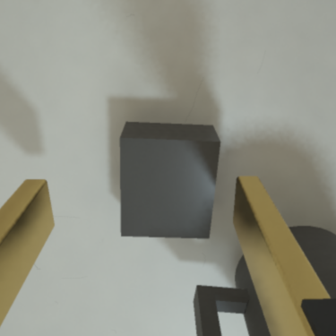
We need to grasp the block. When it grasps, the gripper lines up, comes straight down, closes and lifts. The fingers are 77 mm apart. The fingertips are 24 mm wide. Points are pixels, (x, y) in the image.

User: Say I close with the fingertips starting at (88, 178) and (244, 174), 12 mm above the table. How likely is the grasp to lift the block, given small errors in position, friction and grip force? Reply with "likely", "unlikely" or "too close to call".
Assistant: likely
